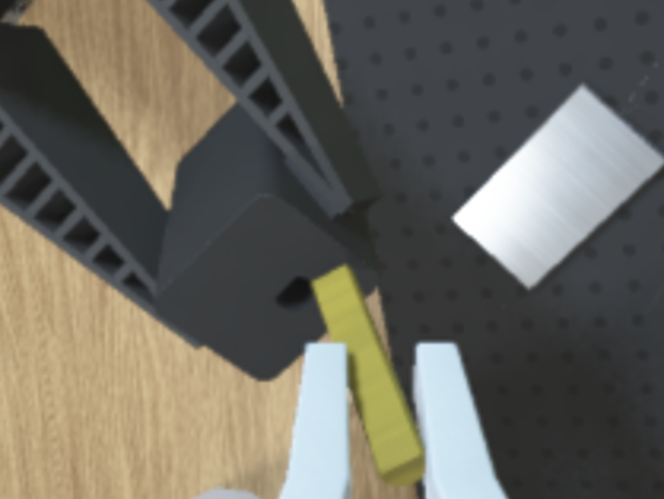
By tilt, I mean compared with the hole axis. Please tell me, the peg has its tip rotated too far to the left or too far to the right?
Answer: Too far to the left.

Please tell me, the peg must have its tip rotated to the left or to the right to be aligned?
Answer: To the right.

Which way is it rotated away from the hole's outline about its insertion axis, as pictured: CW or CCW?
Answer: CW

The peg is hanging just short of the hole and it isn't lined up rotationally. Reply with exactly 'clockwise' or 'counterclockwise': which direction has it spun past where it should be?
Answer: clockwise

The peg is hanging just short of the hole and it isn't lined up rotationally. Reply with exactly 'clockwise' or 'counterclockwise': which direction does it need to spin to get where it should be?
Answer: counterclockwise

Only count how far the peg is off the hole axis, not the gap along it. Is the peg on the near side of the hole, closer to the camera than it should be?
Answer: Yes

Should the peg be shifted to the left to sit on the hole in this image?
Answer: Yes

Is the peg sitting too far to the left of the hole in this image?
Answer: No

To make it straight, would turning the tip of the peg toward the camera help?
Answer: No

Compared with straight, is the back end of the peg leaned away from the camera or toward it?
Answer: Away from the camera

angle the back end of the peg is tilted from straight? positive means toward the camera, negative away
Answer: -5°
